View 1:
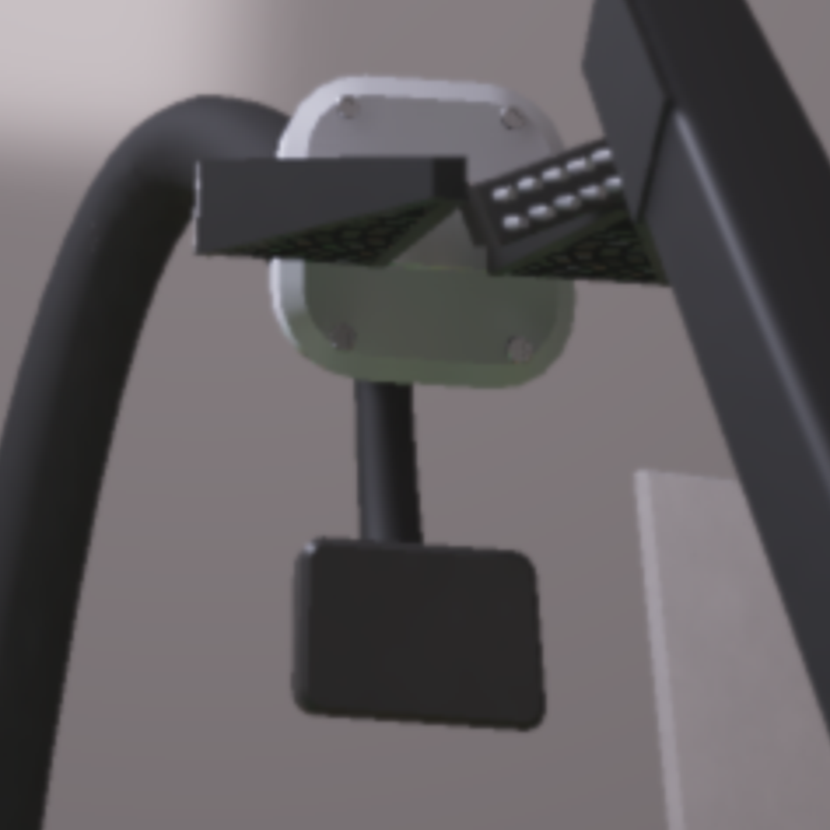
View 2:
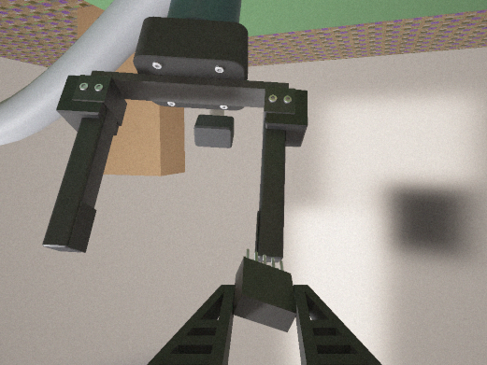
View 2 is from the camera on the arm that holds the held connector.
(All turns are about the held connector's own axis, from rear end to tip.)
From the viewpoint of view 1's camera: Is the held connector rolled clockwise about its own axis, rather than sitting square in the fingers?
No
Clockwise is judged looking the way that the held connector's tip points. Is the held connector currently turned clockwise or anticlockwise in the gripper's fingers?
Clockwise
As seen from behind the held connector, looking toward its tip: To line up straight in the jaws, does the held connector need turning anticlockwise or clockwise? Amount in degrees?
Anticlockwise, 23°
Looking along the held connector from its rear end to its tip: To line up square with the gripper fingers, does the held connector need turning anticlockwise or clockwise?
Anticlockwise
